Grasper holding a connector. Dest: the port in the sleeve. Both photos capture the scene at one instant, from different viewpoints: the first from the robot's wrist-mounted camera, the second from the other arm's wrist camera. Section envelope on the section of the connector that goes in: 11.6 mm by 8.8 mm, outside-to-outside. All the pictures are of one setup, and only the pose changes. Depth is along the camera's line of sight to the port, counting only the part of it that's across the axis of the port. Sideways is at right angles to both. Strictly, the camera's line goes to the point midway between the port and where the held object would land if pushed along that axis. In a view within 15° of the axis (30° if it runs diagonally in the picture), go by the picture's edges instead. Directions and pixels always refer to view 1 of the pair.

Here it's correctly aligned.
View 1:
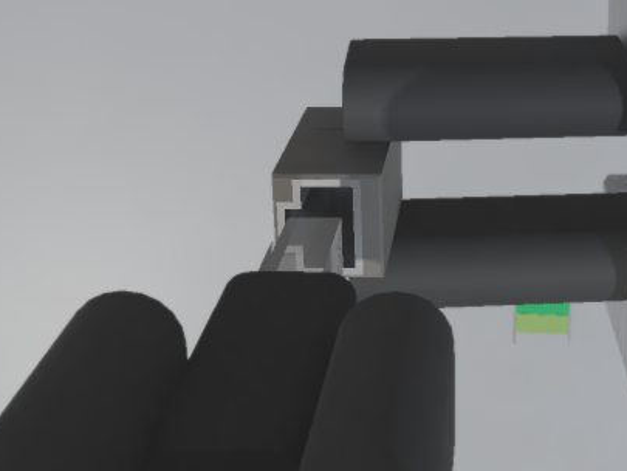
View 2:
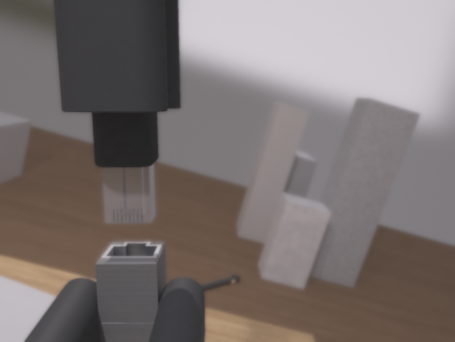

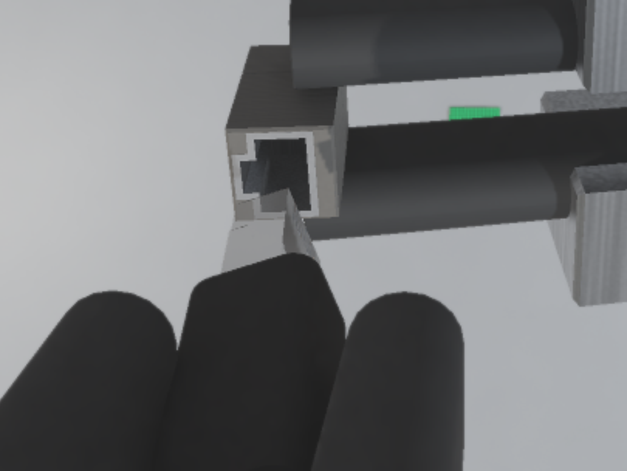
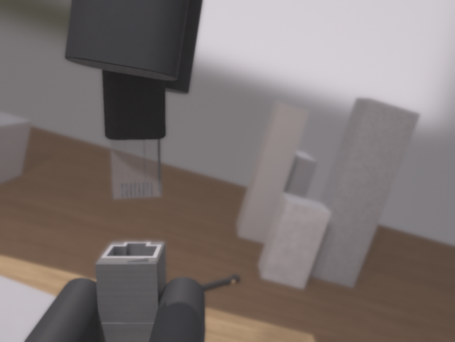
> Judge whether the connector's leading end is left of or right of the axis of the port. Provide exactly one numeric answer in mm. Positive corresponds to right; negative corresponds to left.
1

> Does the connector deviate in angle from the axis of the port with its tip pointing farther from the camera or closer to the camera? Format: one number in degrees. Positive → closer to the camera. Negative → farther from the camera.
-2

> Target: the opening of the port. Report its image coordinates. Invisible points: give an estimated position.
(283, 175)

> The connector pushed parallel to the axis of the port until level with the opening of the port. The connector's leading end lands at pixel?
(292, 163)

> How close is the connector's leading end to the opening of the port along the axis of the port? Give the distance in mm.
16 mm

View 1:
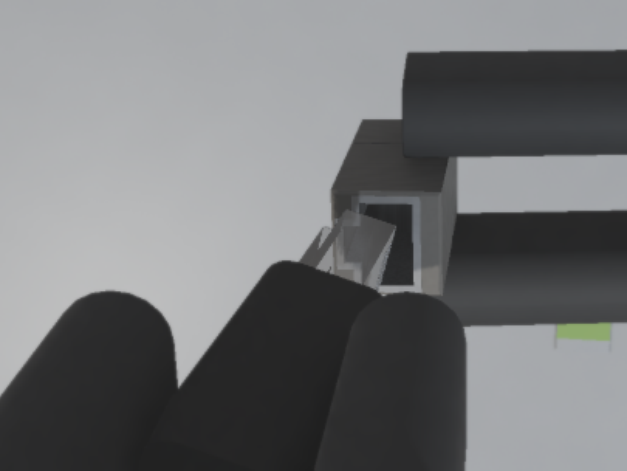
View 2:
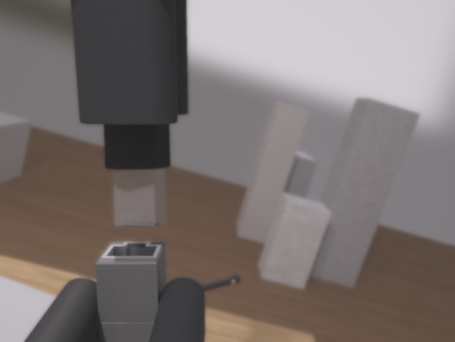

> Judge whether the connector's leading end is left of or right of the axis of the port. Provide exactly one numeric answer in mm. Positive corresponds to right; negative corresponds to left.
-3

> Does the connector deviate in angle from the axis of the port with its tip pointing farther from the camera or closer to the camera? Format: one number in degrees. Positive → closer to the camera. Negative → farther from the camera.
4

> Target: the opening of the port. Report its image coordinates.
(386, 244)

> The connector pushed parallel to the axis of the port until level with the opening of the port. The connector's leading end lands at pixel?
(369, 231)

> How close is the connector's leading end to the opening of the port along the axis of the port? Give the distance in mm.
7 mm

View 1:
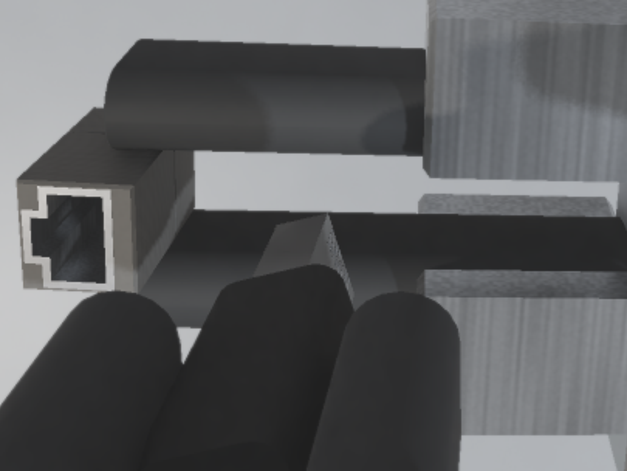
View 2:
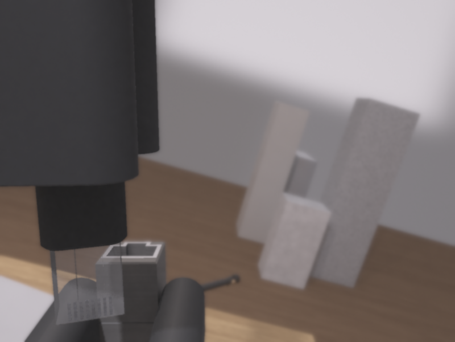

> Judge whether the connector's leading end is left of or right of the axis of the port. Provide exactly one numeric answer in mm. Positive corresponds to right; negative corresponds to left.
27

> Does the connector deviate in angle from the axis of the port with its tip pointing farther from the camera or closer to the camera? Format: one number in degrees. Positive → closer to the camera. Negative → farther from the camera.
0

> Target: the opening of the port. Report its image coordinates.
(76, 239)

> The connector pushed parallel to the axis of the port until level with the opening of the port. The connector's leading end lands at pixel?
(316, 257)

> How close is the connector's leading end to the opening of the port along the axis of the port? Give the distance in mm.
0 mm
